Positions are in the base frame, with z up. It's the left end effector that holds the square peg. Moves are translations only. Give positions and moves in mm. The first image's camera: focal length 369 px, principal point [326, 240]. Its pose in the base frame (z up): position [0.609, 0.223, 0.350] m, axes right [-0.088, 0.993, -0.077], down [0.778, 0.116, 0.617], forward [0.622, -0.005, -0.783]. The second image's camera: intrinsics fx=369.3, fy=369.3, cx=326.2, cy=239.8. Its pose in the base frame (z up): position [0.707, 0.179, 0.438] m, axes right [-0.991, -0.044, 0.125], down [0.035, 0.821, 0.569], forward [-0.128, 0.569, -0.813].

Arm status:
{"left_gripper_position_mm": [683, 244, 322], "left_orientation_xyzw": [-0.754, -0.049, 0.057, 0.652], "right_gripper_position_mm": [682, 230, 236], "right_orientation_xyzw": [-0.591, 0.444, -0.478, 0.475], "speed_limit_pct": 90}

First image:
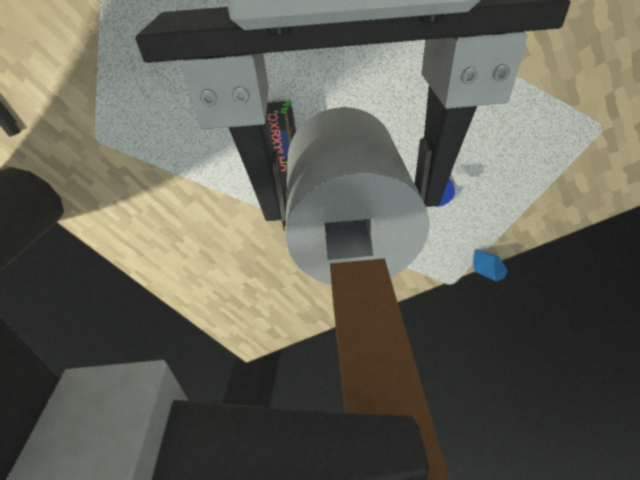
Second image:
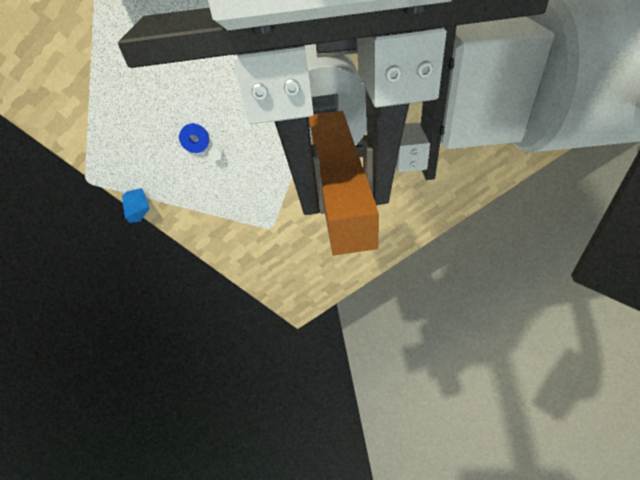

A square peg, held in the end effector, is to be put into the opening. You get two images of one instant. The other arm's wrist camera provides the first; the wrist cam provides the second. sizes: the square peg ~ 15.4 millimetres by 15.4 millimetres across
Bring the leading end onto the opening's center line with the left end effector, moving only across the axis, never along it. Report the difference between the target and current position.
[0, 0, 0]
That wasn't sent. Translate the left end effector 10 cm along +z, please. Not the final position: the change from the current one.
[0, 0, 100]
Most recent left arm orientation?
[-0.754, -0.049, 0.057, 0.652]
